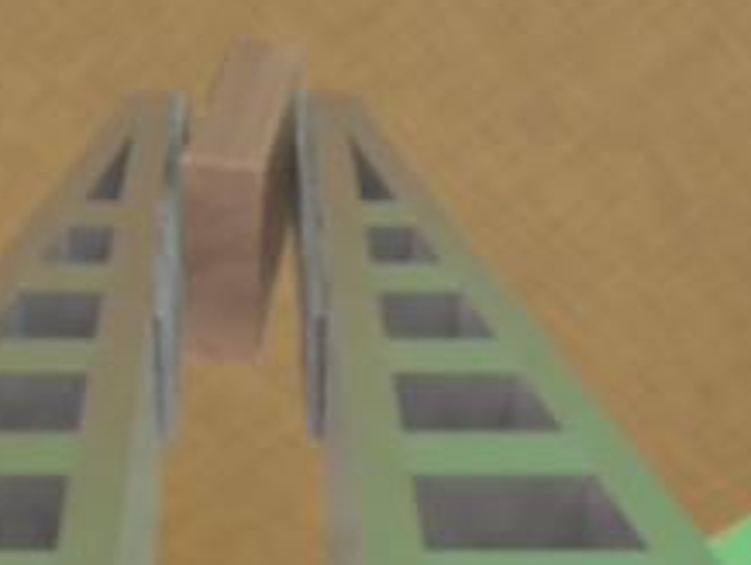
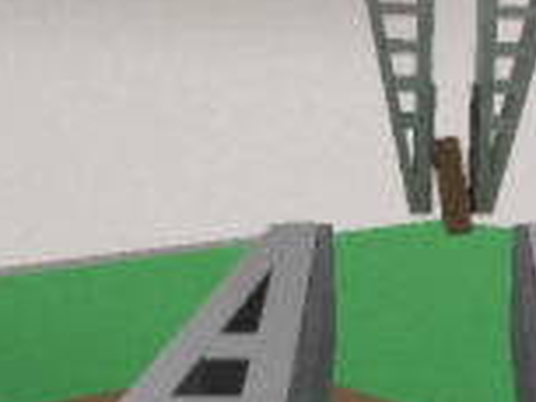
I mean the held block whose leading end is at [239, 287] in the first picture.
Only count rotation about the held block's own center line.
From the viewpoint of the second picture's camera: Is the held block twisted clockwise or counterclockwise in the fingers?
counterclockwise

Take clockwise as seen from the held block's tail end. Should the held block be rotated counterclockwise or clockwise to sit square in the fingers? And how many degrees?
counterclockwise, 10°

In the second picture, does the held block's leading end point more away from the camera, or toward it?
toward
